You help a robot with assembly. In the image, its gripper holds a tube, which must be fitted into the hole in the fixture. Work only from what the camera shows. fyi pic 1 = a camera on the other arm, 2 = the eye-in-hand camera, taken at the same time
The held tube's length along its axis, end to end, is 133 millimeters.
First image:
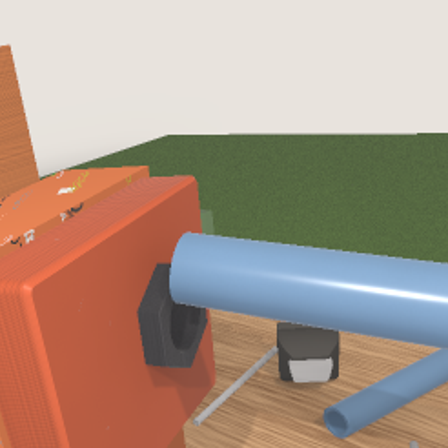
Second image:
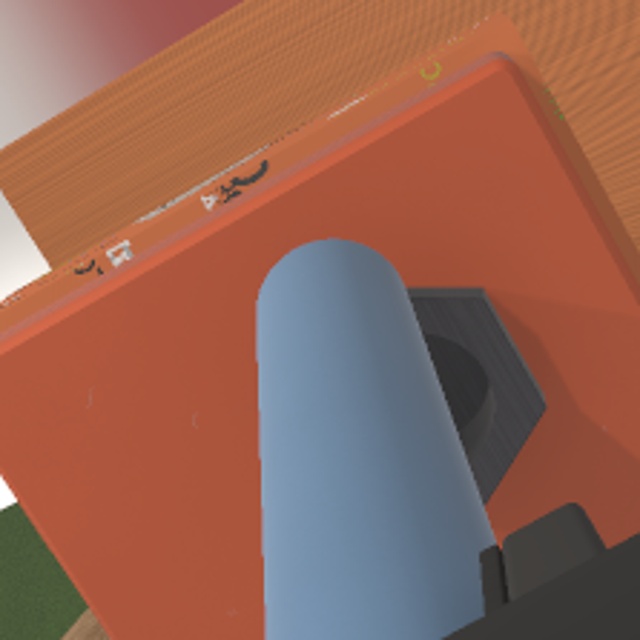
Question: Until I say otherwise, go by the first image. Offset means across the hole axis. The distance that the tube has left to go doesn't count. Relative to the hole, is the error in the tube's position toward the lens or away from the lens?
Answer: Toward the lens

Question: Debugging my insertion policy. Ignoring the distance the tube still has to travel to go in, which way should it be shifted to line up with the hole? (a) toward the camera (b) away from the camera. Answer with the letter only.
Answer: b

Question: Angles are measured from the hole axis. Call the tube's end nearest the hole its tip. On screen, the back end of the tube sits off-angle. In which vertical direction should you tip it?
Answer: Up

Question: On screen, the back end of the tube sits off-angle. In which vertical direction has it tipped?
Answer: Down

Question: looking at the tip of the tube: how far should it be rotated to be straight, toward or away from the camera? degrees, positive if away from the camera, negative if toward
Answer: +6.3°

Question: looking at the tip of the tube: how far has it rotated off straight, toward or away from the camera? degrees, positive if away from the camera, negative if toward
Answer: -6.3°

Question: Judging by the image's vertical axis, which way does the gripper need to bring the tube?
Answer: Down

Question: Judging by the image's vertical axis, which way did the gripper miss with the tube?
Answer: Up

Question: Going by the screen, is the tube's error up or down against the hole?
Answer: The error is up on the screen.
